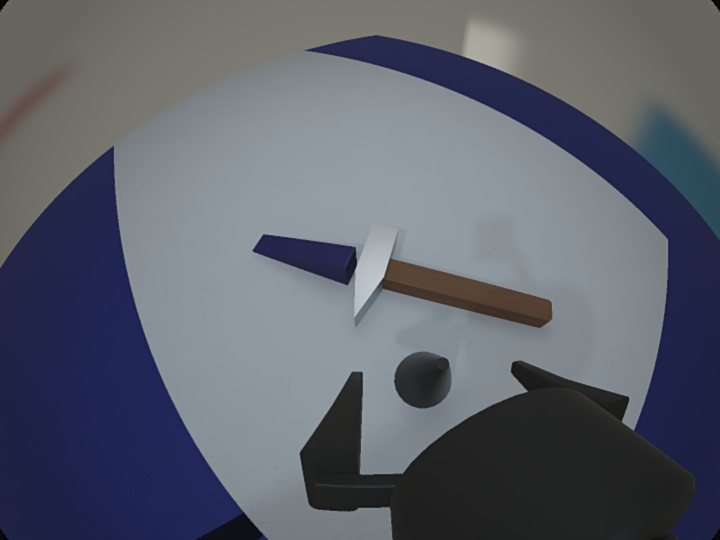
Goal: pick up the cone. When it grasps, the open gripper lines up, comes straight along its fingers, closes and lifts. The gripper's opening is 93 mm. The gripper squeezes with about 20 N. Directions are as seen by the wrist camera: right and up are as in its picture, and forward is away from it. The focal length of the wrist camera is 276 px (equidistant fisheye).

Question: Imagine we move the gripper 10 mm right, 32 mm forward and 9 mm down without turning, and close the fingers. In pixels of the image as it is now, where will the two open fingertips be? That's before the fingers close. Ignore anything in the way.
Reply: (377, 372) and (501, 364)

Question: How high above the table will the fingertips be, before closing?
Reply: 30 mm

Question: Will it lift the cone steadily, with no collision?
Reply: Yes.
